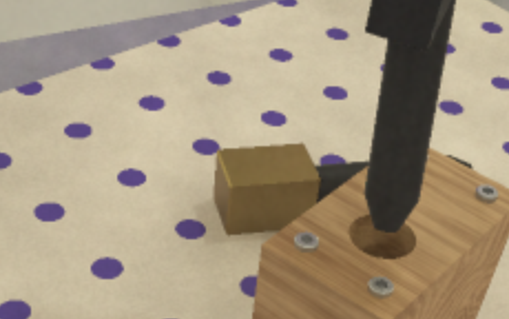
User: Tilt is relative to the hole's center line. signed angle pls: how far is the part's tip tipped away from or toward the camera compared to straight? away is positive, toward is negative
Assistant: -20°
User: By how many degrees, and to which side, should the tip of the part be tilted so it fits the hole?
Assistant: 5° to the left
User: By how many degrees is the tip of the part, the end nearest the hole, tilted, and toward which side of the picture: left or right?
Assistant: 5° to the right
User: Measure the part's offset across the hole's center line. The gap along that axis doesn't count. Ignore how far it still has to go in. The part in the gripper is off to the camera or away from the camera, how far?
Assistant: To the camera, 2.3 mm.
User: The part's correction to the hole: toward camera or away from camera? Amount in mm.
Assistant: Away from camera, 2.3 mm.
